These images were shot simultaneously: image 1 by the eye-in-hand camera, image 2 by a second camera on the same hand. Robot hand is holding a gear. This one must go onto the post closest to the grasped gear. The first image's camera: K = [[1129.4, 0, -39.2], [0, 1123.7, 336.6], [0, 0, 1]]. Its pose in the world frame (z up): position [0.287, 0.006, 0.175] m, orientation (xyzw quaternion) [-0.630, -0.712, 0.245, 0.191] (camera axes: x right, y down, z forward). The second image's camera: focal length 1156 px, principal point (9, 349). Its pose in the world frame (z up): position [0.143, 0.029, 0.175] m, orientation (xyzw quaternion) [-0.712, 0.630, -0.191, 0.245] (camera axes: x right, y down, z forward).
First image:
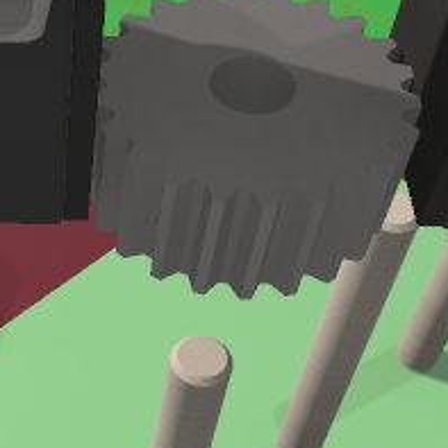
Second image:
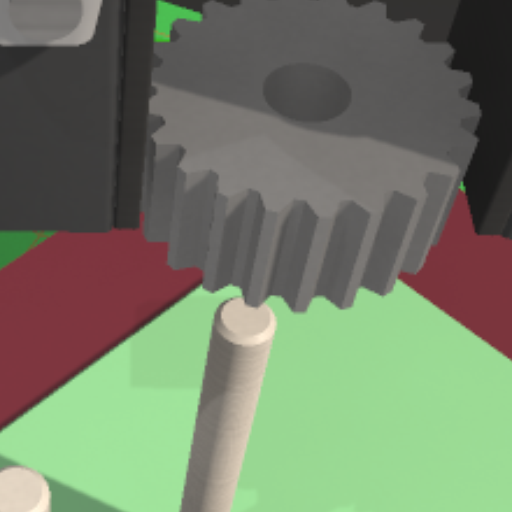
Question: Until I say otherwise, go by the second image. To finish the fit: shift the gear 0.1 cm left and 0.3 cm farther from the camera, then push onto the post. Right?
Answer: Yes. It's already straight, so go ahead.
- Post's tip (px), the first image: (202, 356)
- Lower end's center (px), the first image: (230, 182)
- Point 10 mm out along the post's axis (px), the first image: (216, 296)
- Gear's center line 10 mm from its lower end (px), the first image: (250, 96)
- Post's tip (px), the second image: (245, 316)
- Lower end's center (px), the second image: (284, 191)
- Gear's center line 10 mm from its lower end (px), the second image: (304, 103)
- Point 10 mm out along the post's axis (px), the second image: (259, 253)
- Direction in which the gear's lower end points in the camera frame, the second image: [0.04, 0.59, 0.81]
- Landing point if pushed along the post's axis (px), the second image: (250, 343)
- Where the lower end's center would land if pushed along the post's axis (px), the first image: (197, 329)
